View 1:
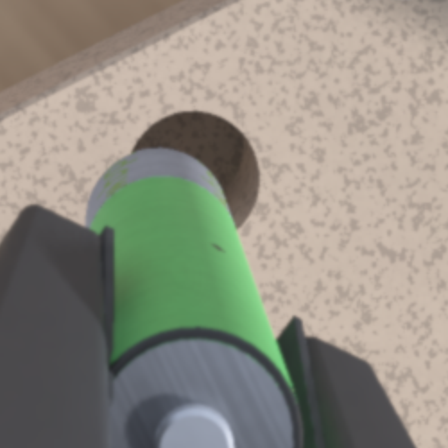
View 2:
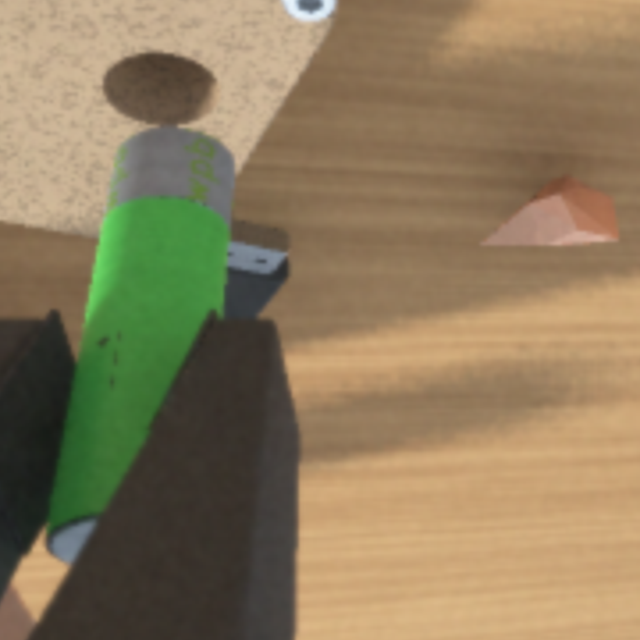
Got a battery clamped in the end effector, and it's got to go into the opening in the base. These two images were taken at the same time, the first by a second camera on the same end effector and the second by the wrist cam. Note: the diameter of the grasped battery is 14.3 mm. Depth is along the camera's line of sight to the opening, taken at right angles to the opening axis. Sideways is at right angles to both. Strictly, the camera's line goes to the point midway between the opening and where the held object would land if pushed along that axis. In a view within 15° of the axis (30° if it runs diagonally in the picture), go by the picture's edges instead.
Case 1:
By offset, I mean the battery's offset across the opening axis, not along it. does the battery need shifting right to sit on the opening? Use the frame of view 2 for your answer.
no
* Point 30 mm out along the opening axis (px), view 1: (212, 251)
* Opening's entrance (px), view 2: (162, 90)
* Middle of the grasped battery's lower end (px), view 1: (156, 219)

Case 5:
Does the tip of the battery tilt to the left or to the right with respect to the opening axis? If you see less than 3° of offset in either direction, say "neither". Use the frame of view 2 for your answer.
neither

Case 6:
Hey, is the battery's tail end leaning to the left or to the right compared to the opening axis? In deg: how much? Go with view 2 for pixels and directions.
2° left
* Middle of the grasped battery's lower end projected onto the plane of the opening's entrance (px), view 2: (183, 73)
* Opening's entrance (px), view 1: (192, 178)
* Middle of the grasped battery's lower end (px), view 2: (176, 161)
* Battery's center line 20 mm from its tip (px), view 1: (167, 285)
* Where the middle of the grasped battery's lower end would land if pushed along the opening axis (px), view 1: (152, 184)
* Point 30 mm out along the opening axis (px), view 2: (144, 272)

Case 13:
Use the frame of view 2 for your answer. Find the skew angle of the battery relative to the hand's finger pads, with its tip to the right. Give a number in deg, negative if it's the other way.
-9
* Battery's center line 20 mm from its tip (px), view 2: (158, 292)

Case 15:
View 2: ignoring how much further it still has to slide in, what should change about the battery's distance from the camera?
make it farther

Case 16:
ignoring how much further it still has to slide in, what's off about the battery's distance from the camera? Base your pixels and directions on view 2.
it's too close

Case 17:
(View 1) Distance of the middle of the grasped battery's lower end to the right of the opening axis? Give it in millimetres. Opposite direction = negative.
-4.5

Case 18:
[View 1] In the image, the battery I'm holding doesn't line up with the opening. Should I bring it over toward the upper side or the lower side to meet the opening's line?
upper

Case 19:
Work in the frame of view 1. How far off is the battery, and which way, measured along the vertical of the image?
0.6 mm toward the bottom
